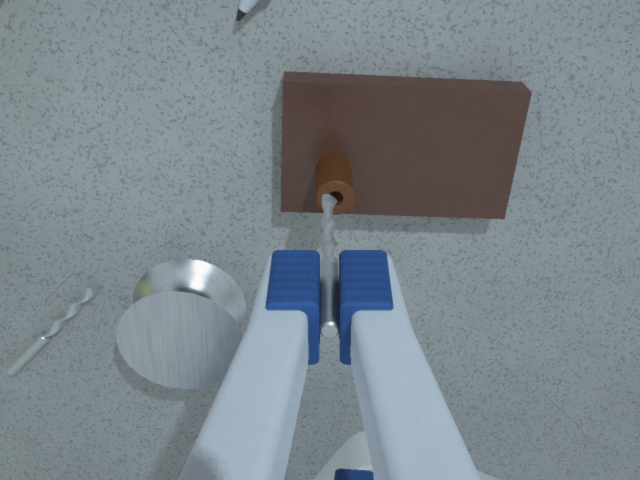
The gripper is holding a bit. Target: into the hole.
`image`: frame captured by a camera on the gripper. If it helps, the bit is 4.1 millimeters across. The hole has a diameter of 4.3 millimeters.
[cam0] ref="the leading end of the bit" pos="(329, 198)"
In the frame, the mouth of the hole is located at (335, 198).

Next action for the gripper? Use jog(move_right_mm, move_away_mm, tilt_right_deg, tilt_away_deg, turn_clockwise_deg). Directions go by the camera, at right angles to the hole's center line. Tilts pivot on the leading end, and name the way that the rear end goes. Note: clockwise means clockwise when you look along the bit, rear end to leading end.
jog(1.5, 3.6, 2, -2, 0)
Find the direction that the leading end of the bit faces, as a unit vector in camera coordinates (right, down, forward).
[0.00, -0.54, 0.84]
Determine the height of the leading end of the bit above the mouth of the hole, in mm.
6.2
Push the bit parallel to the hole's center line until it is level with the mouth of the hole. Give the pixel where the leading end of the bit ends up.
(328, 187)
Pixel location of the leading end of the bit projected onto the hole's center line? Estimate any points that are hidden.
(336, 209)
